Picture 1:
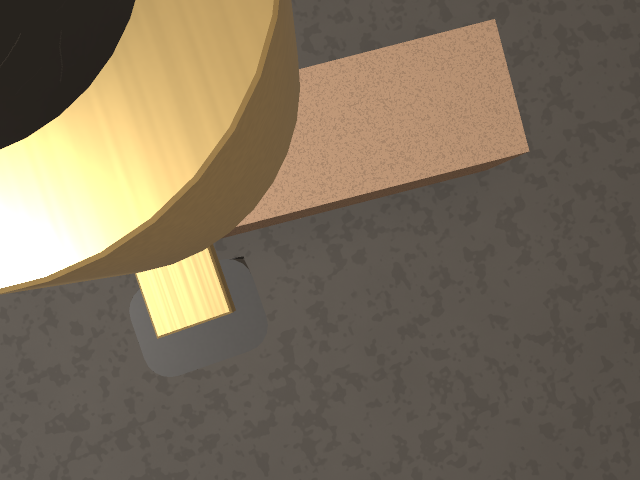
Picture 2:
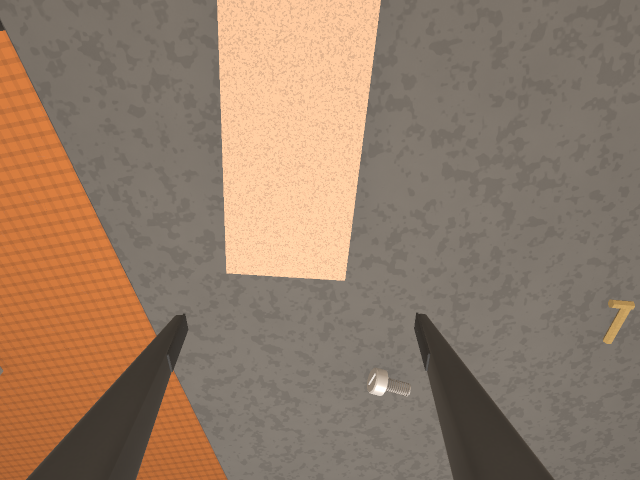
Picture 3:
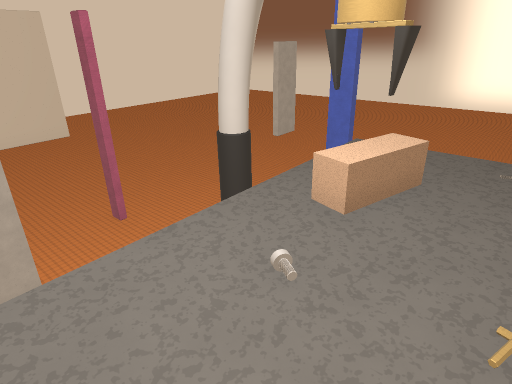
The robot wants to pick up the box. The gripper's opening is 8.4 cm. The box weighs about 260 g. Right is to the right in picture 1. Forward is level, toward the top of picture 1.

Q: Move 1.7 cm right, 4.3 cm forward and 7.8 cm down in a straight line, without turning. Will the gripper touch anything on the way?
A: No.
